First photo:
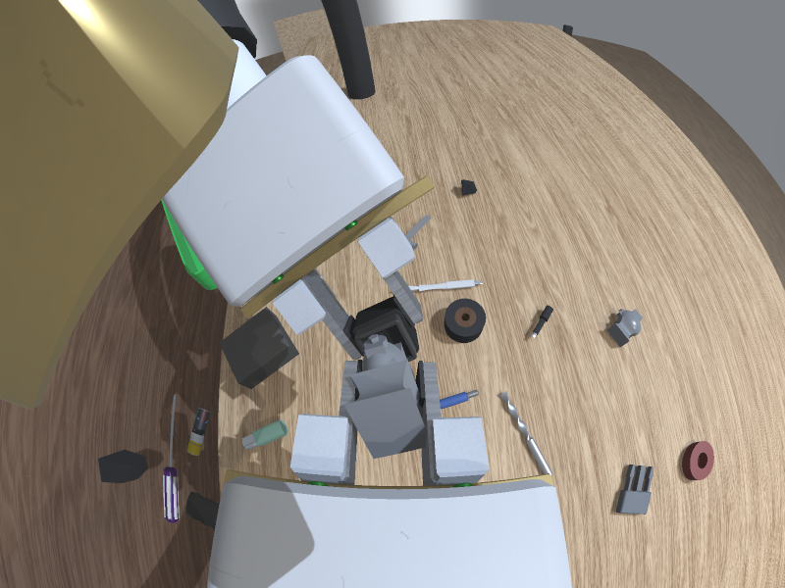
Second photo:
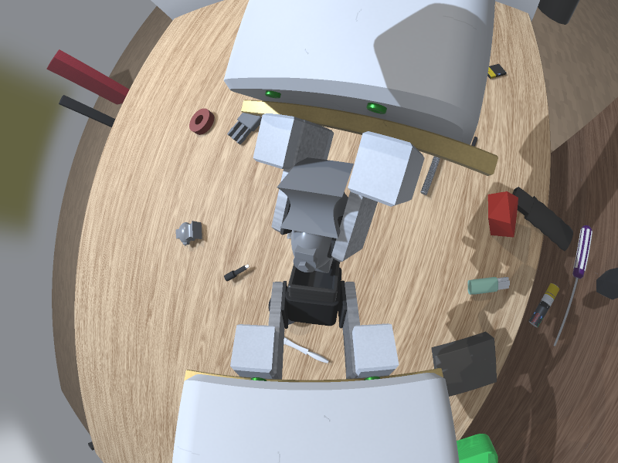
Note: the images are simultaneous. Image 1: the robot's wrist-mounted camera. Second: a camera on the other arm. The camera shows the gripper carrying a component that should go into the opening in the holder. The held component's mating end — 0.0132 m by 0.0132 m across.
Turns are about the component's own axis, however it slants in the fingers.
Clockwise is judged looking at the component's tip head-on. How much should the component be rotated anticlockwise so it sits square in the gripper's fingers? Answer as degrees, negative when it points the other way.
19
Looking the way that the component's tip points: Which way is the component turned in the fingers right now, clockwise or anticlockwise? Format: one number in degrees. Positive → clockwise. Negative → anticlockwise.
-19
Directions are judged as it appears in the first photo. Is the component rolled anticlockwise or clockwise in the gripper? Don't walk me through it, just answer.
anticlockwise
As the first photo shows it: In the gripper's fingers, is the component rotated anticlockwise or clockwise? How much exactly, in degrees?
19° anticlockwise
